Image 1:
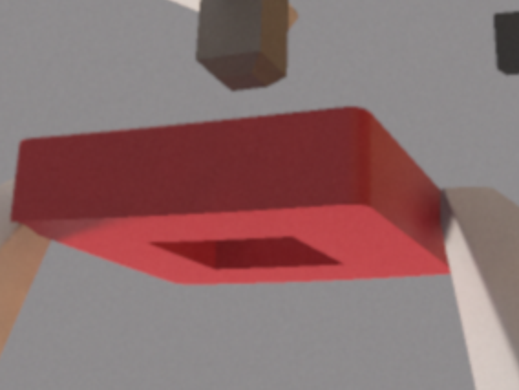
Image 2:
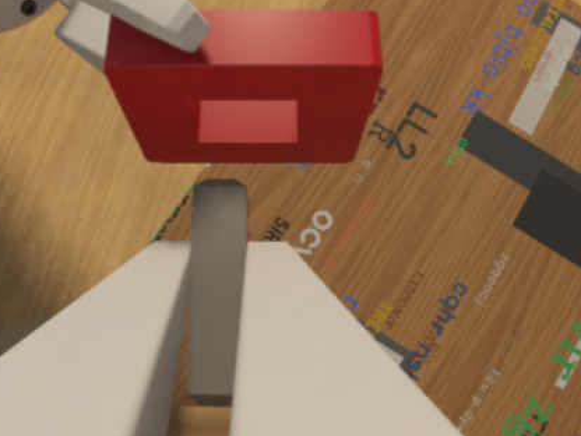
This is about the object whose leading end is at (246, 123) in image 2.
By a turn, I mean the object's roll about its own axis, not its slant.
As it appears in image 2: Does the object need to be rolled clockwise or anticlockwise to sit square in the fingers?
Anticlockwise
